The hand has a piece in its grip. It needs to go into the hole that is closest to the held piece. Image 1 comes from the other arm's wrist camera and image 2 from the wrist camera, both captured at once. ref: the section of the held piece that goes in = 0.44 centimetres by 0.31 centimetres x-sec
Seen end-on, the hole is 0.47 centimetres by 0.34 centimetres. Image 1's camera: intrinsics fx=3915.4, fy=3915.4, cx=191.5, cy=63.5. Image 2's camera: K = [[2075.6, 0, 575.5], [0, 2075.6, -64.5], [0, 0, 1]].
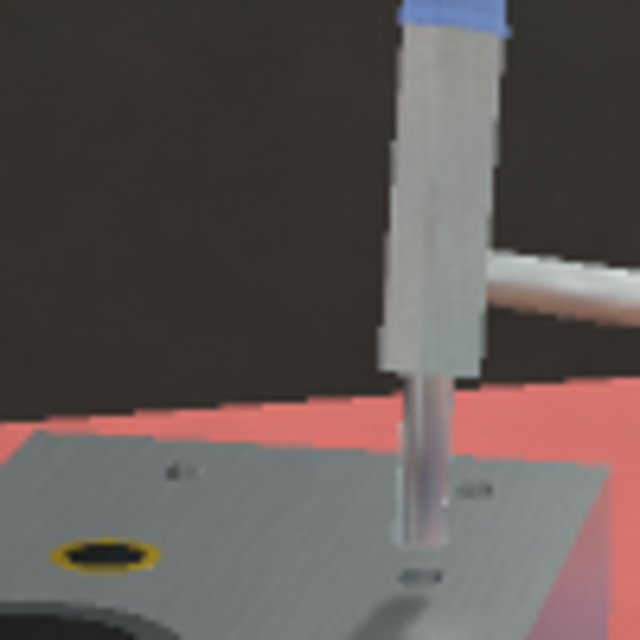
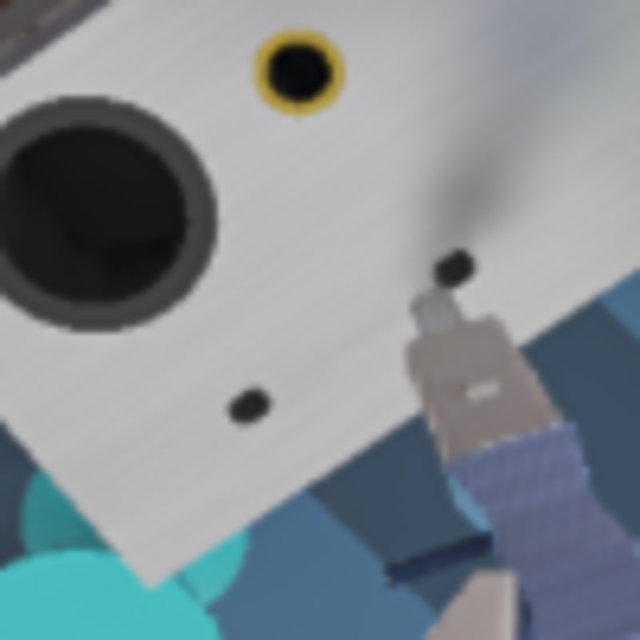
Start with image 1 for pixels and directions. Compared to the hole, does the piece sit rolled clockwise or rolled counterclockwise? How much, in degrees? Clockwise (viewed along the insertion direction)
Unclear from this view: somewhere between 36 deg clockwise and 2 deg clockwise. I'd look again from closer, or from another side.

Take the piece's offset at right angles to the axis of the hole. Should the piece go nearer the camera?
No

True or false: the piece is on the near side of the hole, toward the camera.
True

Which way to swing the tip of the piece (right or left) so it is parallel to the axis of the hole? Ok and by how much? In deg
Right, 3 deg

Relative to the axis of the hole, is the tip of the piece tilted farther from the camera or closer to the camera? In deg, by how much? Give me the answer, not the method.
Closer, 13 deg

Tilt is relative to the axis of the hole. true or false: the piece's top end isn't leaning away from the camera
false

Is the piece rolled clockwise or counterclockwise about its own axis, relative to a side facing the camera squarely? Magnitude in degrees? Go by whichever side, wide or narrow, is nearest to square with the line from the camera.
Can't tell exactly from this view: probably between 48 deg clockwise and 3 deg counterclockwise. A closer look or another angle would help.
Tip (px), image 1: (418, 545)
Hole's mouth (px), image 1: (419, 577)
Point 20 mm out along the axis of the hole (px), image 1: (421, 319)
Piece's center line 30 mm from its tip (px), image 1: (445, 145)
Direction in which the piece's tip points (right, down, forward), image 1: [-0.07, 1.00, -0.06]
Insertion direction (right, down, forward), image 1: [0.00, 0.99, 0.17]
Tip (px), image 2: (431, 304)
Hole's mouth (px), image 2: (454, 270)
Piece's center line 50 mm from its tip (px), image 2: (546, 525)
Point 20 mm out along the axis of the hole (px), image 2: (447, 368)
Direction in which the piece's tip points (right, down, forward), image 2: [-0.23, -0.14, 0.96]
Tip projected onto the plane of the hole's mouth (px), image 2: (433, 289)
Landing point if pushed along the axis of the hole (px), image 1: (418, 588)

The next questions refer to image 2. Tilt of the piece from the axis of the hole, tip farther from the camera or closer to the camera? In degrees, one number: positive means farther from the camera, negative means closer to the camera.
8

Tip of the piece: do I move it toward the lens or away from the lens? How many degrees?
Toward the lens, 8°

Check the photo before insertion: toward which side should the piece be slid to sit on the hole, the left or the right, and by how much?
The right, 1.9 mm
